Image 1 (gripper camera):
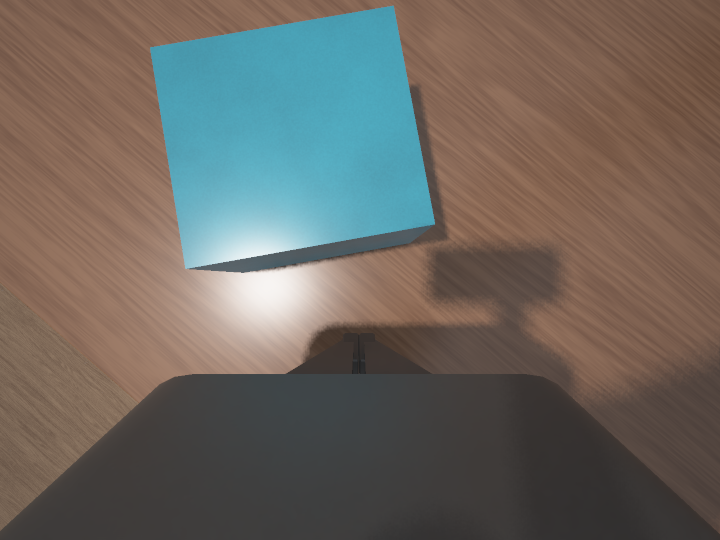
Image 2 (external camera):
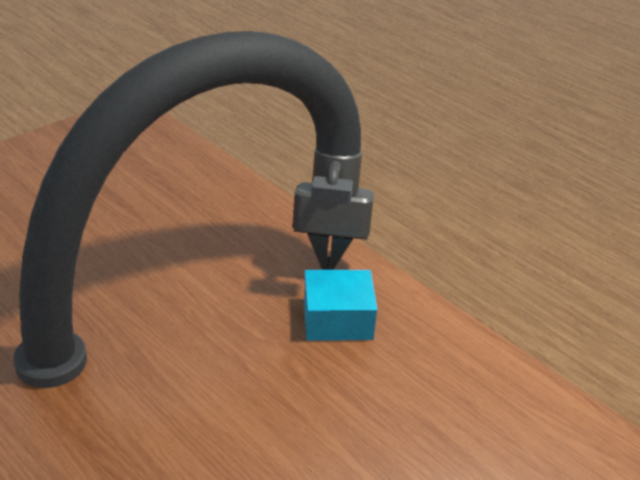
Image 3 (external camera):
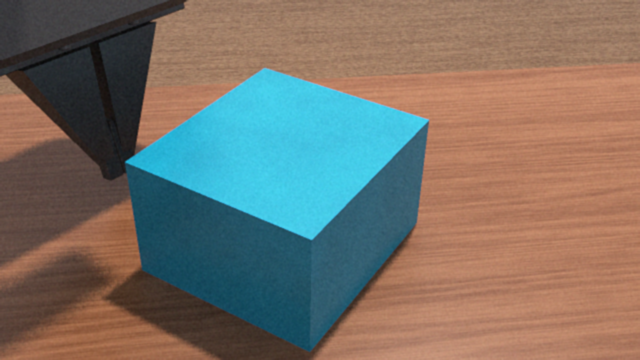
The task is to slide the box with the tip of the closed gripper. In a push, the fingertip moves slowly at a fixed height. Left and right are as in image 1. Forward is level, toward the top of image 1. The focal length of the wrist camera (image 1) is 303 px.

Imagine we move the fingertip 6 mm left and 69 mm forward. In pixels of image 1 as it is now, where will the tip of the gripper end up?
(348, 204)

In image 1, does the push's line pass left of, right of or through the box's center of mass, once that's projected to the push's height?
Right of it

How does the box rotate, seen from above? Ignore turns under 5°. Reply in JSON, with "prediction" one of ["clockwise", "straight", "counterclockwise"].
{"prediction": "counterclockwise"}
